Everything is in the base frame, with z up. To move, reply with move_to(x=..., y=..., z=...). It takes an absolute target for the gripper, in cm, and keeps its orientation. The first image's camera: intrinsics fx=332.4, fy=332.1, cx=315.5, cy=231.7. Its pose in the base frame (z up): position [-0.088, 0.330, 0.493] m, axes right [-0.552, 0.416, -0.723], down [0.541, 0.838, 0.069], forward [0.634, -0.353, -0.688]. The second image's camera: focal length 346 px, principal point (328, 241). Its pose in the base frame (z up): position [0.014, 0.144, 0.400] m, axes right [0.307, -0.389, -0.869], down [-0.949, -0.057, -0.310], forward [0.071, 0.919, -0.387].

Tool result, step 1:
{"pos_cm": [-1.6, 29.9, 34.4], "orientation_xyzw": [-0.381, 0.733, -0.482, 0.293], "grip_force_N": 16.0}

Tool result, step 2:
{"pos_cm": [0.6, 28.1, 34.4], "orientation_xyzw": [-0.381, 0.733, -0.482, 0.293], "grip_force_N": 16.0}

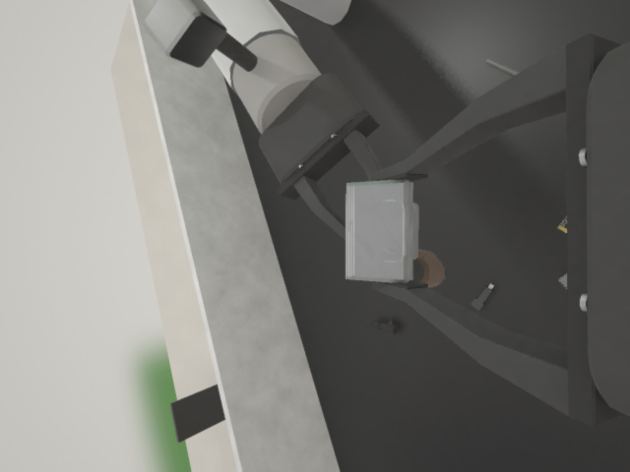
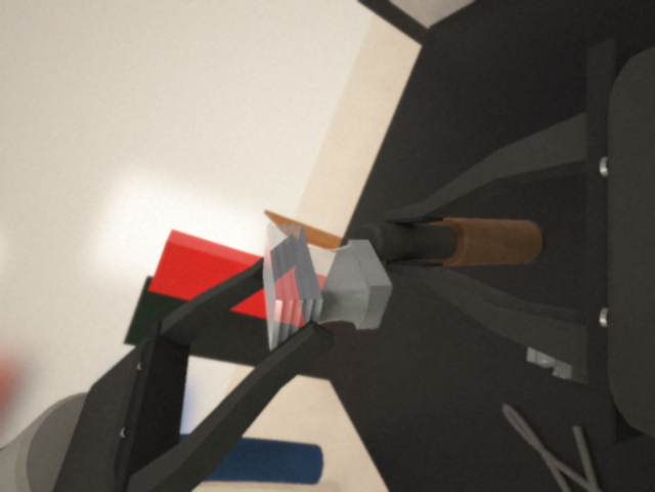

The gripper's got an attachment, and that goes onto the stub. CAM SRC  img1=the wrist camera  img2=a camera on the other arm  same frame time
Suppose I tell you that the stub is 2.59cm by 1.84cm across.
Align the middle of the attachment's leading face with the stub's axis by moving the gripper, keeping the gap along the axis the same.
move_to(x=2.3, y=29.7, z=34.9)
